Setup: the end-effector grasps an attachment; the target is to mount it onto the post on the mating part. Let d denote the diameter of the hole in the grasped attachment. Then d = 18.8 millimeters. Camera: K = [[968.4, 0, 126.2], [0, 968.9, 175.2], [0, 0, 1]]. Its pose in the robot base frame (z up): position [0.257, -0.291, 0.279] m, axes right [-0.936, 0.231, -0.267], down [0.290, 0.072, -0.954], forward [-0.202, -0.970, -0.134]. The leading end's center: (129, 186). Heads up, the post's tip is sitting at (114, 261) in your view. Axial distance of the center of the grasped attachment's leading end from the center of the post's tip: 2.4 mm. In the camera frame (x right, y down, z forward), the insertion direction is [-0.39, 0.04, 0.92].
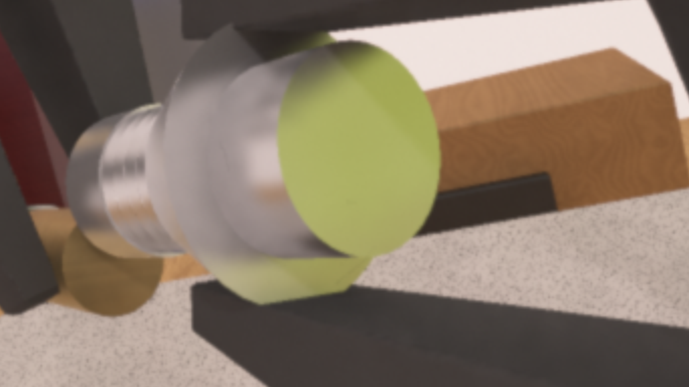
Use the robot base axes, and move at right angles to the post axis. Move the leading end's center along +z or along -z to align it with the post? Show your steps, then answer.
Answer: Move down in the image ≈ 12.3 mm, along [0.31, 0.12, -0.94]
Move farther from the camera ≈ -1.5 mm, along [-0.93, -0.16, -0.33]
z: 12.3 × -0.94 + -1.5 × -0.33 = -11.1 mm
So: -z
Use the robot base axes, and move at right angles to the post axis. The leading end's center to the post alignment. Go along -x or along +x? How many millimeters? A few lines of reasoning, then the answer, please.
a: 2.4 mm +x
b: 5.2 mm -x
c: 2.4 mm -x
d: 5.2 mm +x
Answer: Move down in the image ≈ 12.3 mm, along [0.31, 0.12, -0.94]
Move farther from the camera ≈ -1.5 mm, along [-0.93, -0.16, -0.33]
x: 12.3 × 0.31 + -1.5 × -0.93 = 5.2 mm
So: d
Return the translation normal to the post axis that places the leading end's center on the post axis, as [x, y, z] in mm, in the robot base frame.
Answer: [5.3, 1.7, -11.1]
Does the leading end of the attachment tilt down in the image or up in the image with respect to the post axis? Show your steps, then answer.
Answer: Leading end at (129, 186)
50 mm back along its center line: (344, 150)
If it were straight, that would be at (299, 172)
The difference has a component of 24.3 px up in the image
At about 8.63 px/mm, that's 24.3 / 8.63 = 2.8 mm
Its rear end leans asin(2.8 / 50) = 3° that way, so its leading end points down in the image
So: down
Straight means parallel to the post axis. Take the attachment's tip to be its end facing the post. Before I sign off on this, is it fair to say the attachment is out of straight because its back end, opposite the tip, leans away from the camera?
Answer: Yes
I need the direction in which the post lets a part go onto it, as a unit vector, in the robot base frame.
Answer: [0.19, -0.98, -0.06]
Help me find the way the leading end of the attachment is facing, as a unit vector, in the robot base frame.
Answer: [0.32, -0.94, -0.07]
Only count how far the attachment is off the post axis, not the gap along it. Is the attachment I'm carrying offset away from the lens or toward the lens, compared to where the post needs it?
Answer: It's offset away from the lens.
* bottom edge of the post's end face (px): (113, 317)
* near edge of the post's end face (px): (62, 262)
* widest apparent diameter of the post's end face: 110 px
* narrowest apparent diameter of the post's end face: 101 px
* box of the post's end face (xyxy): [62, 207, 163, 317]
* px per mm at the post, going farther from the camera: 5.7
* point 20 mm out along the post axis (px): (166, 267)
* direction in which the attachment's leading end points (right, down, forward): [-0.50, 0.09, 0.86]
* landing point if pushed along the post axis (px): (123, 186)
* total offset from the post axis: 12.4 mm
